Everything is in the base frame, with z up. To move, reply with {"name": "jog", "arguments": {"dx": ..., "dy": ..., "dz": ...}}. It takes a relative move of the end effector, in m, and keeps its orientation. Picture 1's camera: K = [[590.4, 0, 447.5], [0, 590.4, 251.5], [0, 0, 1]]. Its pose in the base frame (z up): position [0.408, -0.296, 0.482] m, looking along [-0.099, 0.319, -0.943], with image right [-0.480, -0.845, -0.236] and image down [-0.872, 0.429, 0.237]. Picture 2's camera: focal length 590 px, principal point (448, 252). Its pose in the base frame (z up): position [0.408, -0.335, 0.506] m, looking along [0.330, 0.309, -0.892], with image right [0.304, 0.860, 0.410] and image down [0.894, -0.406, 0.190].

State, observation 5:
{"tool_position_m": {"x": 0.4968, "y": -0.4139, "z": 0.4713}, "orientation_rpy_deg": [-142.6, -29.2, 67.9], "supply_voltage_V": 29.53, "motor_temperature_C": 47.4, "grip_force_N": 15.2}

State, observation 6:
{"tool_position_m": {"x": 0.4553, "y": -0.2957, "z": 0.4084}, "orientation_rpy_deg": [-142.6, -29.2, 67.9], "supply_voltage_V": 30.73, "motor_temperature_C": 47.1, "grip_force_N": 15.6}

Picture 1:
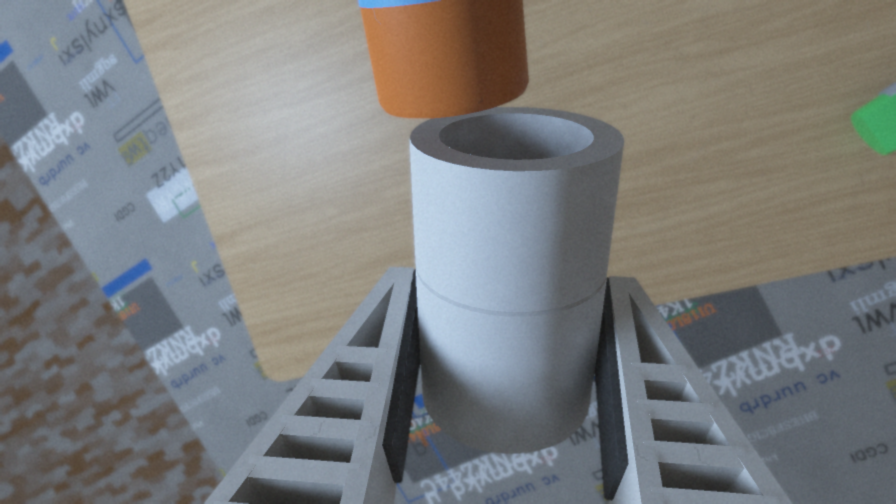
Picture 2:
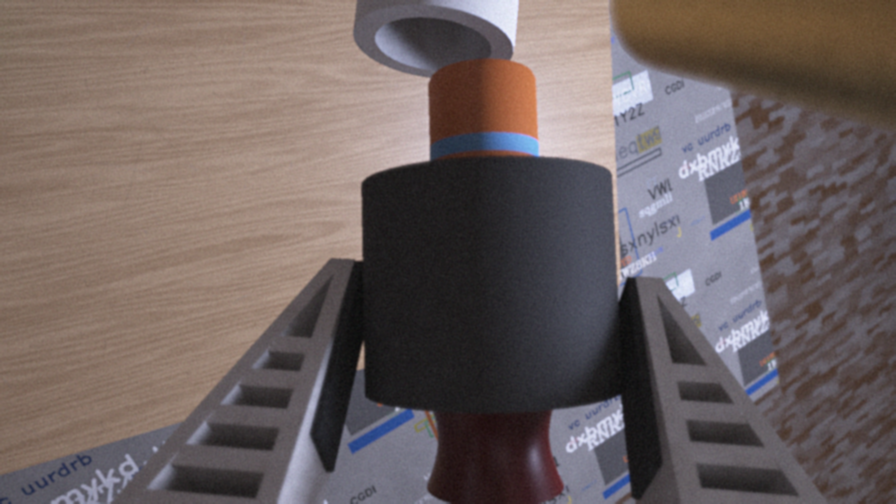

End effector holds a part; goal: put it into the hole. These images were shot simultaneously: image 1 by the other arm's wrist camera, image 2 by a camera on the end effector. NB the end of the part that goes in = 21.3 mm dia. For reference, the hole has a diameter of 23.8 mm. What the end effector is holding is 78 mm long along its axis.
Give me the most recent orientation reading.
[-142.6, -29.2, 67.9]
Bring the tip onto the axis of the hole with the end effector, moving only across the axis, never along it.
{"name": "jog", "arguments": {"dx": -0.0027, "dy": -0.0076, "dz": -0.0070}}
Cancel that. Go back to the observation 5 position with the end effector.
{"name": "jog", "arguments": {"dx": 0.0415, "dy": -0.1182, "dz": 0.0629}}
